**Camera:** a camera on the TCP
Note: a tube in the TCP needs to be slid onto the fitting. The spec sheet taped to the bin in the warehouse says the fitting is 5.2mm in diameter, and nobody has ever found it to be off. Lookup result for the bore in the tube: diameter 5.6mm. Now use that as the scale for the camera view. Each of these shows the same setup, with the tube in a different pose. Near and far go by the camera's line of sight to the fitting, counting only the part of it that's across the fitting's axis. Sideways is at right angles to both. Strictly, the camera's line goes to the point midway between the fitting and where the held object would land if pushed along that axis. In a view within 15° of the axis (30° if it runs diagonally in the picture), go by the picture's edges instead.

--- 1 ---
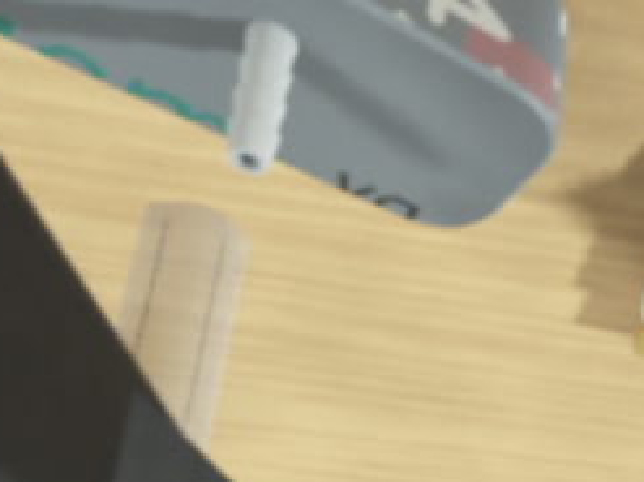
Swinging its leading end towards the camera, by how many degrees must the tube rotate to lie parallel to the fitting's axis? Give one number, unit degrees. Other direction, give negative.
0
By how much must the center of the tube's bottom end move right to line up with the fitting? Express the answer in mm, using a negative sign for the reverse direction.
3.3
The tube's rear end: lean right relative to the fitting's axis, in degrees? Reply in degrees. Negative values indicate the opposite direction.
-1
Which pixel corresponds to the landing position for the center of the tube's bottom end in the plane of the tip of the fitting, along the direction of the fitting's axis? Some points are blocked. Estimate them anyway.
(210, 164)

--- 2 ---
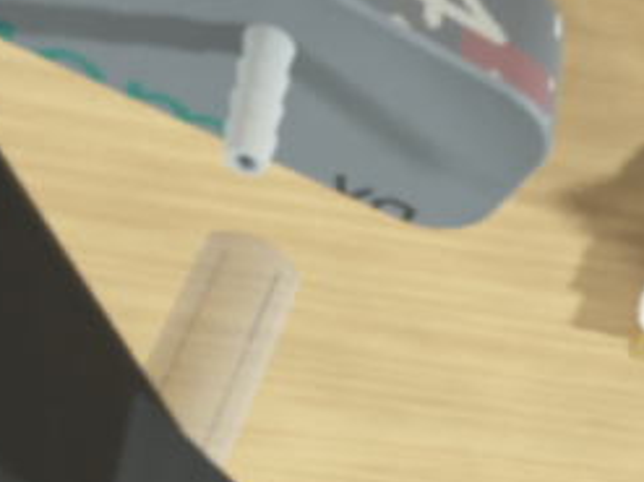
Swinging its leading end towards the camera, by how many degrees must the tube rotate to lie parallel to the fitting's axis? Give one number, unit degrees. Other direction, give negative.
5
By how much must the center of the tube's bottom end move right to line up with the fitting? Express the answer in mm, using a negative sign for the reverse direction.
-2.6
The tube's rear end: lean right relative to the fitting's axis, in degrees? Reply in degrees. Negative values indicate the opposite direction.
-9
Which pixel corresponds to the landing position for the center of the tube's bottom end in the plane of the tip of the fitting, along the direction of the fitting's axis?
(265, 195)
